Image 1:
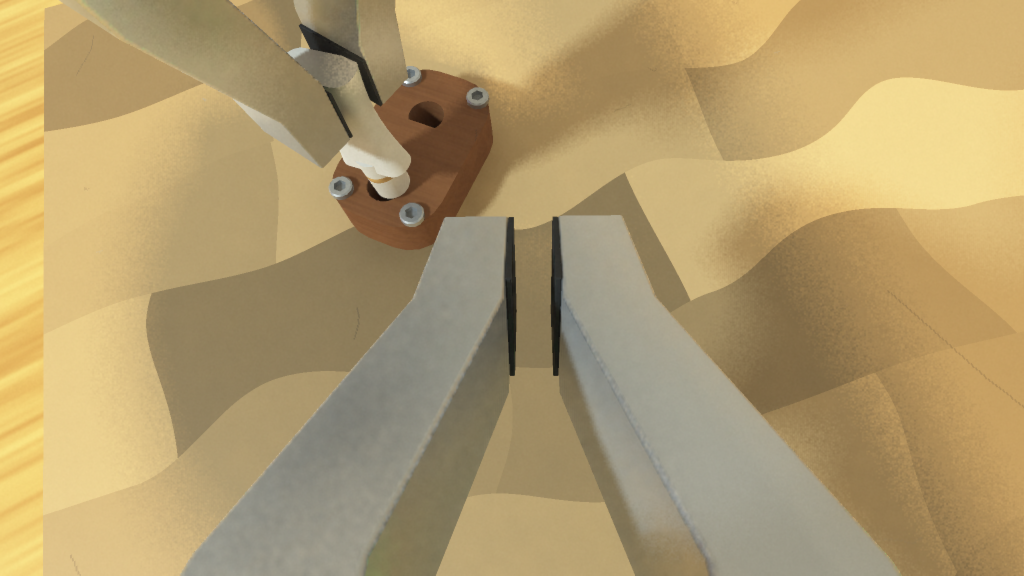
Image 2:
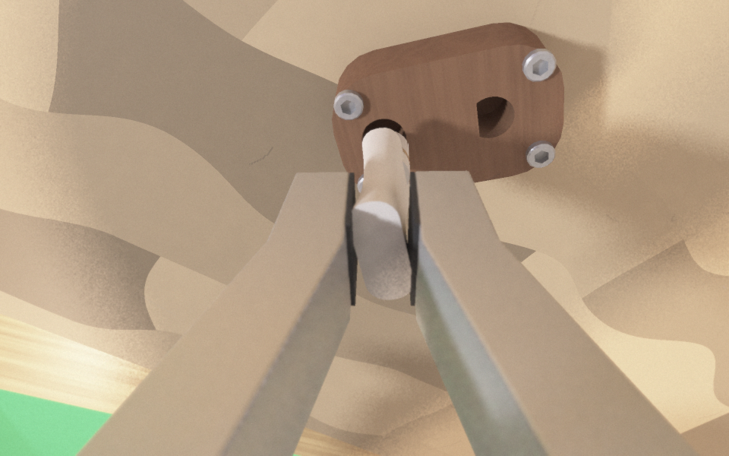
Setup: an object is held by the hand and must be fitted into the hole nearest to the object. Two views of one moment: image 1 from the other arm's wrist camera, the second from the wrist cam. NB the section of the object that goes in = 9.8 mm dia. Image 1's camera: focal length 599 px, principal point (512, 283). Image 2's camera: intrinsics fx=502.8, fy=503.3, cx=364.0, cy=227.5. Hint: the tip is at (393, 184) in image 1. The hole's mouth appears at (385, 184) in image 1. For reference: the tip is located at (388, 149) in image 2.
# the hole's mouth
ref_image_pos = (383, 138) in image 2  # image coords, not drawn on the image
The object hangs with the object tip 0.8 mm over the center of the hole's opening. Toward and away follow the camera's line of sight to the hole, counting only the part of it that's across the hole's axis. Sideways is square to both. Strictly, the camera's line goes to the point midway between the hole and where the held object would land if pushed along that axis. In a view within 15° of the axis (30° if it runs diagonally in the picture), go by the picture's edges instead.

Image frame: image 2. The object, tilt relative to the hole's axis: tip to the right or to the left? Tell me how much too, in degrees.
2.2° right

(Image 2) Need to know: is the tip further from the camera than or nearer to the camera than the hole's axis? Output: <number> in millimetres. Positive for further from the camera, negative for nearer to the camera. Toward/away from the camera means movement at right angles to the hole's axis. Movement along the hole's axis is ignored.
2.4

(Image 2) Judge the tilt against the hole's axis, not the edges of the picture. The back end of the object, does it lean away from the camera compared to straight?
No

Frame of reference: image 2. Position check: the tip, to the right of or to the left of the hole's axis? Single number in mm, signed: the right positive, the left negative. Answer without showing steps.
1.1

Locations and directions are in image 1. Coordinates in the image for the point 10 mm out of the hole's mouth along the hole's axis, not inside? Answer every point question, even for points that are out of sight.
(375, 164)

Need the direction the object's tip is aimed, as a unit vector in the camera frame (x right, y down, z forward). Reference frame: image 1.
[0.20, 0.42, 0.89]

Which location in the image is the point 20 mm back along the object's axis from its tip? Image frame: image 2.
(386, 187)

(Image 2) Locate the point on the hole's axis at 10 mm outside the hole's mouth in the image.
(384, 161)

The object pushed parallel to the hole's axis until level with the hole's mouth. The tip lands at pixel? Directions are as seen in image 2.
(388, 147)

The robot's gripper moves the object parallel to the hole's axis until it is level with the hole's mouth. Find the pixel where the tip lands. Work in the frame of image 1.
(394, 185)

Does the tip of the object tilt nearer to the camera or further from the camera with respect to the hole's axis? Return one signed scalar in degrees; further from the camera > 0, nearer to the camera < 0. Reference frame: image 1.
-5.9

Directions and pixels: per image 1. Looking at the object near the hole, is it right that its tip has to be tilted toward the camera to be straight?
No
